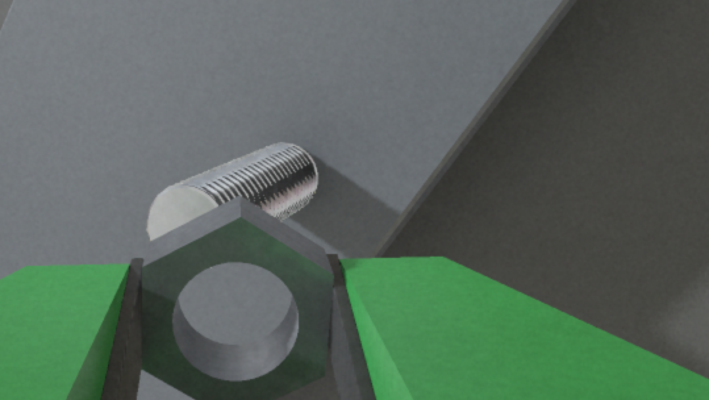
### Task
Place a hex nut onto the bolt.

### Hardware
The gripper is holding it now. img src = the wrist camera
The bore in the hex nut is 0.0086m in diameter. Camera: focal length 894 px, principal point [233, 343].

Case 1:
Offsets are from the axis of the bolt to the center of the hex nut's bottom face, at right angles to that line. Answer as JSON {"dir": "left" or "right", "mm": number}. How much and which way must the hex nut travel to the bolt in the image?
{"dir": "left", "mm": 8}
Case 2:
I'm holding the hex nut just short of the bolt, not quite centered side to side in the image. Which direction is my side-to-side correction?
Leftward.
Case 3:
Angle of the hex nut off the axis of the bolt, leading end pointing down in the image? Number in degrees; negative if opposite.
-1
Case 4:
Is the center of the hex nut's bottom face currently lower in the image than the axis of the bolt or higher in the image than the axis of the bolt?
Lower
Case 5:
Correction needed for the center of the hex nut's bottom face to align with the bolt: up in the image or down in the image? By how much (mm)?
2 mm up
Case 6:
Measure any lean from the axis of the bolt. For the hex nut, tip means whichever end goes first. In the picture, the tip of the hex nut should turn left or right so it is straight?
right
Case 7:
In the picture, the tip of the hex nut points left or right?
left
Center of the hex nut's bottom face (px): [235, 291]
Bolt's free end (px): [185, 230]
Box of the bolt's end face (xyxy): [145, 185, 226, 272]
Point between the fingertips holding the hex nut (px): [235, 288]
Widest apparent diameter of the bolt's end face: 89 px
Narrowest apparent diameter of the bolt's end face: 78 px
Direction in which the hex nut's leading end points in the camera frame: [-0.01, -0.37, 0.93]
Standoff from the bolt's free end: 9 mm
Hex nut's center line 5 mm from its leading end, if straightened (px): [209, 311]
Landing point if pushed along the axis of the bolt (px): [275, 261]
